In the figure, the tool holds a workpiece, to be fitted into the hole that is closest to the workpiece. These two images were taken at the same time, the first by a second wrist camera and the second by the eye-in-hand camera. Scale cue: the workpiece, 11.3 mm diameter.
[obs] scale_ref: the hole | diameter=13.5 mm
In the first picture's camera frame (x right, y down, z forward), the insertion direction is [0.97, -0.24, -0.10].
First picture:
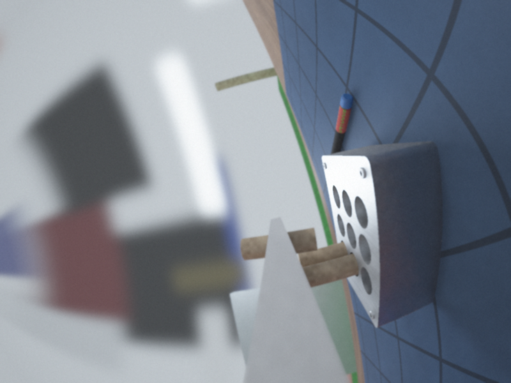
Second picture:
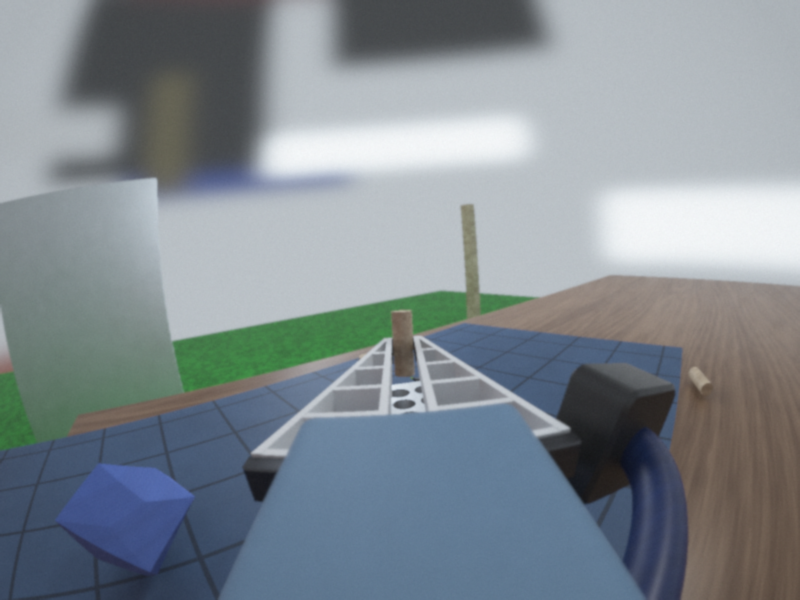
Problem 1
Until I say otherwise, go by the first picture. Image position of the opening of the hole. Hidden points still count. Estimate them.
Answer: (351, 235)

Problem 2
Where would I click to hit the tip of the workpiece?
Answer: (315, 238)

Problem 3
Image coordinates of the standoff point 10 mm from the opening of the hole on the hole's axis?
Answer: (332, 241)

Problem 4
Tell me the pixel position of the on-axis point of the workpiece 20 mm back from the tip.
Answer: (275, 245)

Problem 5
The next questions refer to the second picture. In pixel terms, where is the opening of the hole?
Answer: (404, 404)

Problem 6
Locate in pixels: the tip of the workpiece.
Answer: (404, 374)

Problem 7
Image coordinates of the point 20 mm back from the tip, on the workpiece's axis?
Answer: (402, 339)

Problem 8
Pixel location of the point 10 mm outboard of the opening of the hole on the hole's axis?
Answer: (402, 388)

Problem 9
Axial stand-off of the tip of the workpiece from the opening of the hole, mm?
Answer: 17.3 mm

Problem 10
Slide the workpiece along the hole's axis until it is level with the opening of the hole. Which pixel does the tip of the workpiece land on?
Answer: (406, 401)

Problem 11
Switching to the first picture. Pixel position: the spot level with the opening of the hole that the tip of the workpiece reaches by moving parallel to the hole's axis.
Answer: (348, 229)

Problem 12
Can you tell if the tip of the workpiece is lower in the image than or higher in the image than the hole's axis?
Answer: higher

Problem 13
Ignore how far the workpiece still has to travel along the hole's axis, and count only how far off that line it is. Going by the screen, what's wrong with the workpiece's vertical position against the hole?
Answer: It's high

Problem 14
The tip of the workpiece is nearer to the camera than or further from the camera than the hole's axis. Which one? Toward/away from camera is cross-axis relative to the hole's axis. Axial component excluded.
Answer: further

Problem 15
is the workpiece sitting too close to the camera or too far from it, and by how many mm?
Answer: too far from the camera, 1.5 mm

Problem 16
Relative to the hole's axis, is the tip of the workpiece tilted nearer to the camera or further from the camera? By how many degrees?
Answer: 4° nearer
